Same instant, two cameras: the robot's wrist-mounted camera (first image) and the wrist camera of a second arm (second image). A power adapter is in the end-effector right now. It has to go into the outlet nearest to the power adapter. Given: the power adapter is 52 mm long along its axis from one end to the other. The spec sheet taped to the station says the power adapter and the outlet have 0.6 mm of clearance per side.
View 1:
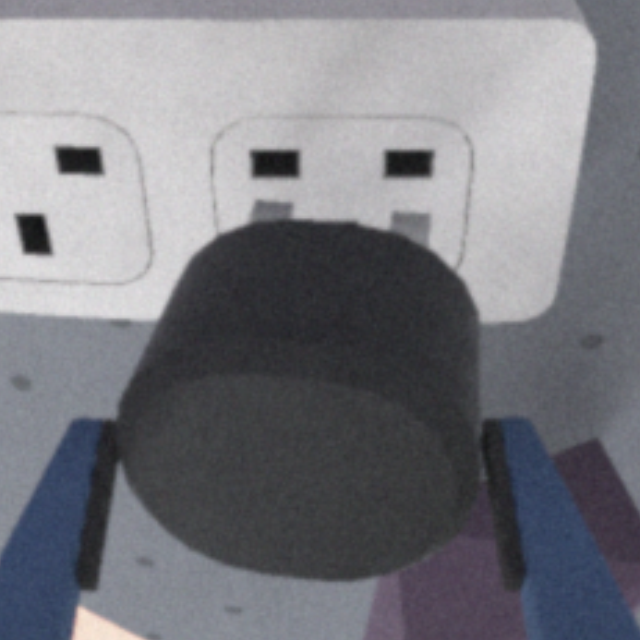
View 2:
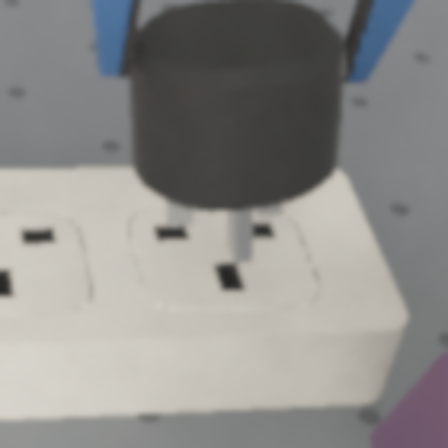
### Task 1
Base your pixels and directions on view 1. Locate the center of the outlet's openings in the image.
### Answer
[341, 209]
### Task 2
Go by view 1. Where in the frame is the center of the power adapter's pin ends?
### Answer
[340, 265]
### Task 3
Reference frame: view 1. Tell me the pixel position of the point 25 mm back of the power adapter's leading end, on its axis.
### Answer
[320, 357]
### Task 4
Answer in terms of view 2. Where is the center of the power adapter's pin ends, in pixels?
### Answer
[232, 238]
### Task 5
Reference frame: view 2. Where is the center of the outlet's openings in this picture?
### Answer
[222, 256]
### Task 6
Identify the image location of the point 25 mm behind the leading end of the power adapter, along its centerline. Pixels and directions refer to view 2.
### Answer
[233, 143]
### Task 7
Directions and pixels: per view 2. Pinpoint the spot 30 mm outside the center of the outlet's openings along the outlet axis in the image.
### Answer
[243, 155]
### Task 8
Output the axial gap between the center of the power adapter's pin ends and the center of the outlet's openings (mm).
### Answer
9.4
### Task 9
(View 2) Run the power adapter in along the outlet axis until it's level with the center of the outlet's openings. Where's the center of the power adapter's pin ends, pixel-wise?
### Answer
[225, 268]
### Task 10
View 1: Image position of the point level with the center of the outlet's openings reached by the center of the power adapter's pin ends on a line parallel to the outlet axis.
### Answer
[340, 229]
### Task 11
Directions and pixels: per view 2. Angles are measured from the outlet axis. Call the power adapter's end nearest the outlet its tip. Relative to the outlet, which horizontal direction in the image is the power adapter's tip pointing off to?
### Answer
Right
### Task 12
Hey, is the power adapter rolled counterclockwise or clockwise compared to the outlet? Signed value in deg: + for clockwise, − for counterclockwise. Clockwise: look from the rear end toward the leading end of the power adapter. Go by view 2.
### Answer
1
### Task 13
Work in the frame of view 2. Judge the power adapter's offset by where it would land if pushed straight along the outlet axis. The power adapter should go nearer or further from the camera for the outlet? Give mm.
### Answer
Further, 4.2 mm.
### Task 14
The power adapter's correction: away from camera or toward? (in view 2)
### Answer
Away from the camera.
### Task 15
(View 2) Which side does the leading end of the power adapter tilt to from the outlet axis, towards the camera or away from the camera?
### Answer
Towards
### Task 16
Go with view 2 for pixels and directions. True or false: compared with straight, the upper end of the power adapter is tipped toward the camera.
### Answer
False
